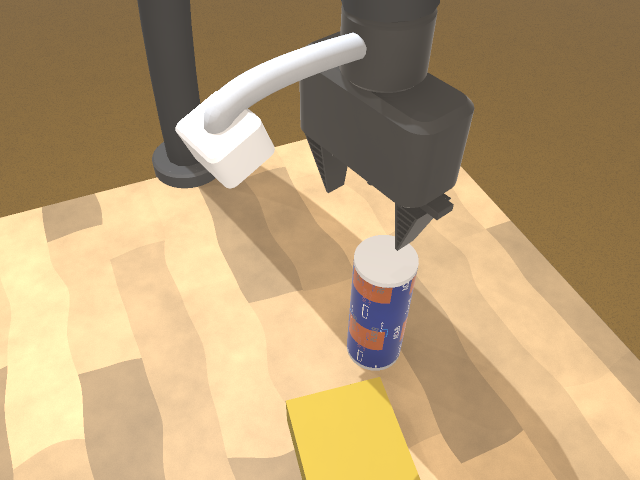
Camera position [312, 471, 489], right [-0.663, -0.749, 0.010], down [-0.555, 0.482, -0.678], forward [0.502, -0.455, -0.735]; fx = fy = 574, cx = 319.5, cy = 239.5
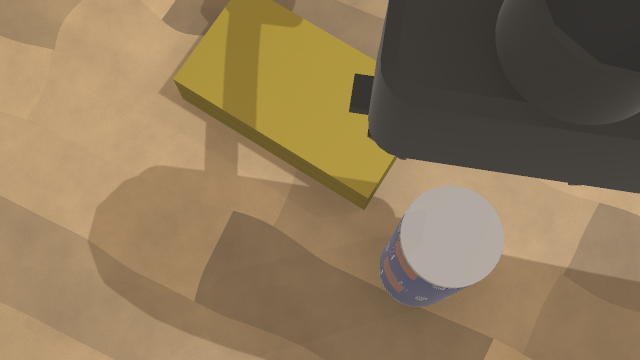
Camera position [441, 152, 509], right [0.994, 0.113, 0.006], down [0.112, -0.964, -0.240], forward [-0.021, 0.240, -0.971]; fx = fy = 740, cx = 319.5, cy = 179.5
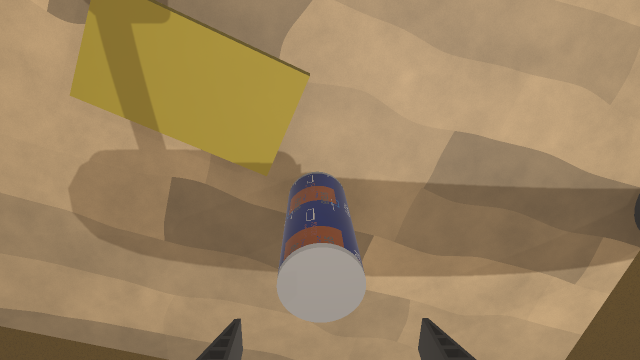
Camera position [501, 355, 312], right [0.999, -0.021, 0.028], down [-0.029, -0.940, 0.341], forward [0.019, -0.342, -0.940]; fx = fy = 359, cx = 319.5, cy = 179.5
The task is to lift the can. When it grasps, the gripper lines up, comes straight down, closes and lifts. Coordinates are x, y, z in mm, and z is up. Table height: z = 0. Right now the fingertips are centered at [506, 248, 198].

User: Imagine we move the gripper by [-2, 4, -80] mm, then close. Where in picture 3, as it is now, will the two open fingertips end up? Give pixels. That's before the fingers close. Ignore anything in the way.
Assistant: [261, 230] and [378, 231]

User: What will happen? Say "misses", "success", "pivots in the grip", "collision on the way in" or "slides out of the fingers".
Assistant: slides out of the fingers
